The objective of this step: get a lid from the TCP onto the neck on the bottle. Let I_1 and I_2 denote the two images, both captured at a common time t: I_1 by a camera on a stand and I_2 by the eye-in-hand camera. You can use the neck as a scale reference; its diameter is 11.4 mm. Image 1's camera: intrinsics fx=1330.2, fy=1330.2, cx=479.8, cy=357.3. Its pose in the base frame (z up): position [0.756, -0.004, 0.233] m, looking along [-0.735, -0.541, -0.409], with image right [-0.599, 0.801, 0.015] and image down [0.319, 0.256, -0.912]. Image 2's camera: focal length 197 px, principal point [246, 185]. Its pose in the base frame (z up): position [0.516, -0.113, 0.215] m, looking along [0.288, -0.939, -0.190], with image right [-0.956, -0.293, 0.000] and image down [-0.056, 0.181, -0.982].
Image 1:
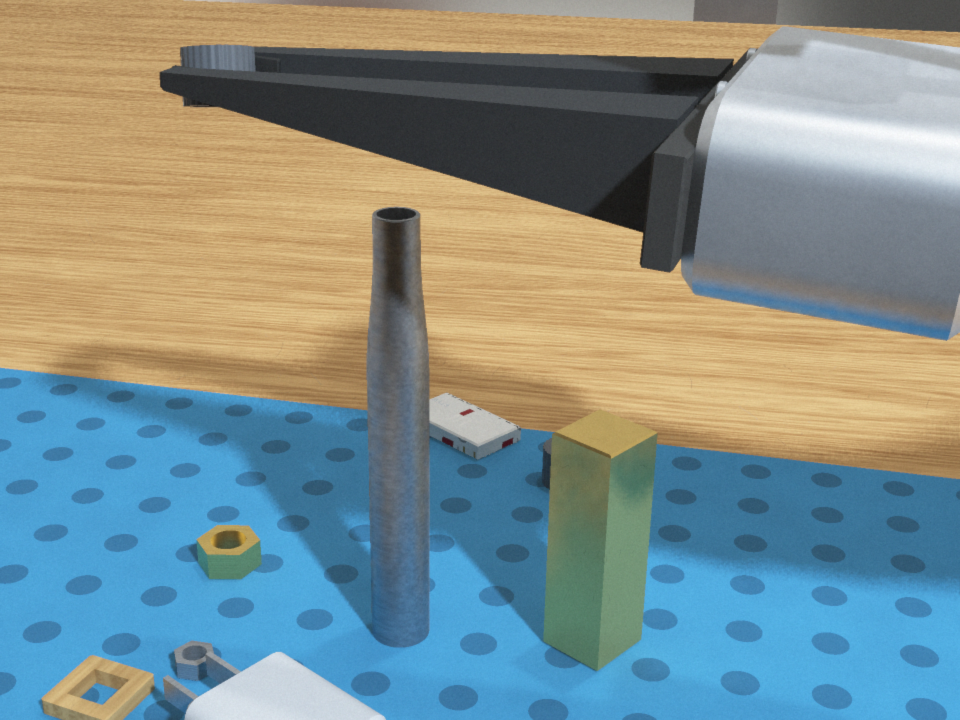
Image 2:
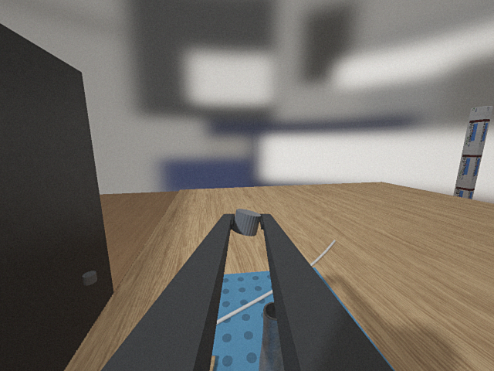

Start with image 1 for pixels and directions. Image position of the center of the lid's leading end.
[220, 106]
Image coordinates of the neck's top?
[396, 213]
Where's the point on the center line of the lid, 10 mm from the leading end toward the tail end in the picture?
[217, 60]
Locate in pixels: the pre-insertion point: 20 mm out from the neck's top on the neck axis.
[395, 130]
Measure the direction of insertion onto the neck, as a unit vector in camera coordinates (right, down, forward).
[-0.02, 0.91, 0.41]
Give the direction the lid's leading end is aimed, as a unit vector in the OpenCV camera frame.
[0.02, 0.99, 0.15]
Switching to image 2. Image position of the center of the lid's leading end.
[244, 231]
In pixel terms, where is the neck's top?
[274, 310]
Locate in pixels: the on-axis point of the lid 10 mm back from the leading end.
[247, 216]
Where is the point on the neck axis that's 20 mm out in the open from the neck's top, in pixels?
[276, 274]
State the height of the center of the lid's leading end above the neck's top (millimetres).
25.6
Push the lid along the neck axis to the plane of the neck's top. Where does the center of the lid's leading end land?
[244, 267]
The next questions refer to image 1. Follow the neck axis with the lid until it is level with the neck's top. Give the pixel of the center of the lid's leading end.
[227, 214]
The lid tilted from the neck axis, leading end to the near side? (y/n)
yes
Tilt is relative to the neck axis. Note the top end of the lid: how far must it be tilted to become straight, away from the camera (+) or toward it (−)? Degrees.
-15.4°
